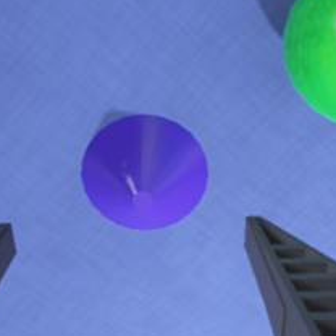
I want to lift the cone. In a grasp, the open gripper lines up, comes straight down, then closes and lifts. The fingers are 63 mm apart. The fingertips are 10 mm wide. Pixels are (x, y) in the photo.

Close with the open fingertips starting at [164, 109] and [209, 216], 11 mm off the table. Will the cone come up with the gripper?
No
